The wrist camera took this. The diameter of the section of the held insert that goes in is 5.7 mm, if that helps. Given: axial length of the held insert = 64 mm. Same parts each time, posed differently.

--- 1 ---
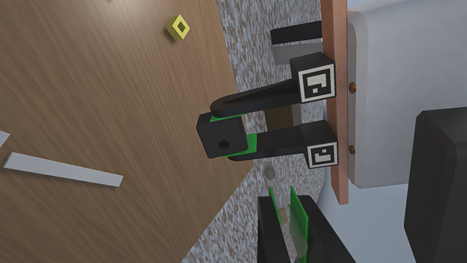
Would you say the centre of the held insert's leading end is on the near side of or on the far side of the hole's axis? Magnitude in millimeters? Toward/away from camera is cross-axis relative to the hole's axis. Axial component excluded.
17.5 mm to the far side
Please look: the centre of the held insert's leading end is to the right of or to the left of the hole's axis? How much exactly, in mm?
23.4 mm right
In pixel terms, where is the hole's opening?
(224, 145)
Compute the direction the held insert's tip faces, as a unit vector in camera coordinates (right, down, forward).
[0.01, -0.24, 0.97]
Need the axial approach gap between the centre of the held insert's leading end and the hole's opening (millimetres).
1.6

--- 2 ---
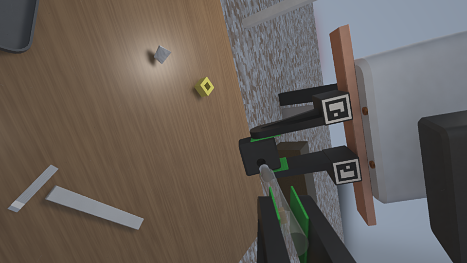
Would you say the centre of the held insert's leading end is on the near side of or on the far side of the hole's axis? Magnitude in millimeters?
2.3 mm to the near side
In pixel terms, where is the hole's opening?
(261, 162)
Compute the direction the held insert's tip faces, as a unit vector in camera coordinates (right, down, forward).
[-0.02, -0.19, 0.98]
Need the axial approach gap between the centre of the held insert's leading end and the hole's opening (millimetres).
16.0

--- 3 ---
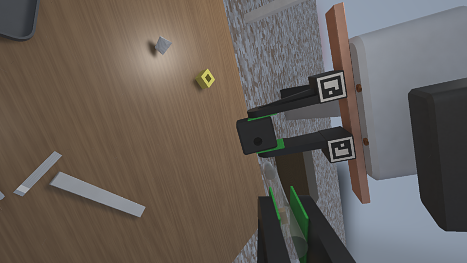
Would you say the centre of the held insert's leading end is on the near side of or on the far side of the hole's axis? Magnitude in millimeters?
9.1 mm to the far side
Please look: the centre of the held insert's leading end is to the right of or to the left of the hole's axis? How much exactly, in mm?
1.0 mm right
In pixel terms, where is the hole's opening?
(257, 141)
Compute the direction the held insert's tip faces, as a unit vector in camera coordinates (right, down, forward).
[0.01, -0.24, 0.97]
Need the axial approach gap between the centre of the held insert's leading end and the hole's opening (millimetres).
23.0
